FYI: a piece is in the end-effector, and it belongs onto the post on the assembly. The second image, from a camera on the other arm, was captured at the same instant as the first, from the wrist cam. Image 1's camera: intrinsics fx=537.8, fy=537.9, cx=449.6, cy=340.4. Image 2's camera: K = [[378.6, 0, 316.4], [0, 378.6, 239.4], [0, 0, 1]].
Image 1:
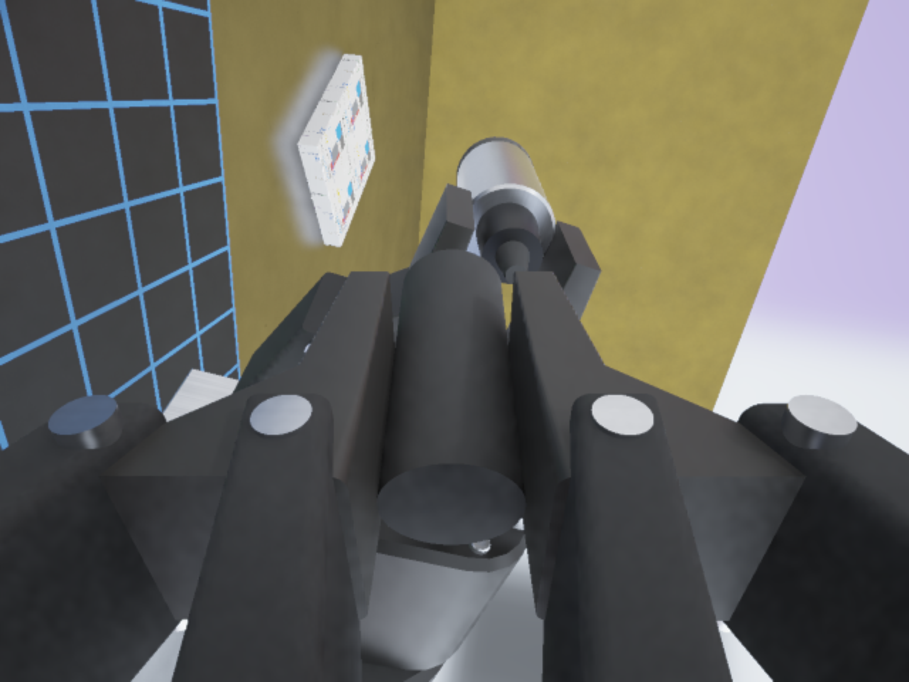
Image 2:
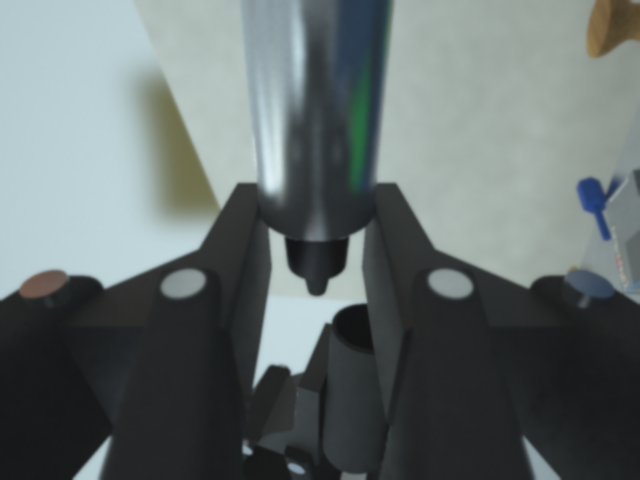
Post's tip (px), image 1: [516, 275]
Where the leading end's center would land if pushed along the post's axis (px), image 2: [372, 298]
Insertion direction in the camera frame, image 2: [0.00, -0.82, -0.58]
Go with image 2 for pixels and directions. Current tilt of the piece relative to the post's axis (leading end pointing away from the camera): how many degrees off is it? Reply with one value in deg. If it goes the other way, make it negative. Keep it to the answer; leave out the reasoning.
7
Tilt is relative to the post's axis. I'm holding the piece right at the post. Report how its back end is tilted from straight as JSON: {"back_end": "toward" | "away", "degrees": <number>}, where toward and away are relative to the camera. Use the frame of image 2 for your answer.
{"back_end": "toward", "degrees": 7}
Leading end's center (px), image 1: [452, 290]
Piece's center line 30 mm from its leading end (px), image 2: [356, 420]
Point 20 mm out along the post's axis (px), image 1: [530, 339]
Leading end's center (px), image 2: [369, 325]
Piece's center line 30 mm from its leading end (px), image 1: [451, 442]
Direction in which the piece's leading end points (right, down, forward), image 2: [0.04, -0.88, -0.47]
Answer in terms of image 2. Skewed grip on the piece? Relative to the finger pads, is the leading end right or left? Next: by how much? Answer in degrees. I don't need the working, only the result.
0°
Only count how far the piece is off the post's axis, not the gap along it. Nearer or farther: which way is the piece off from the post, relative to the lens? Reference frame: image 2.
Nearer
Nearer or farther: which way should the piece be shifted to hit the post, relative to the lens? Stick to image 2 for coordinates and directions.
Farther
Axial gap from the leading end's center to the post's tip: 7.7 mm
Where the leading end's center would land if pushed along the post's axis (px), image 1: [452, 269]
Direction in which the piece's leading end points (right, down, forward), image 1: [0.01, -0.66, 0.75]
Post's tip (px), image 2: [316, 290]
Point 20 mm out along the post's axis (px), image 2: [316, 353]
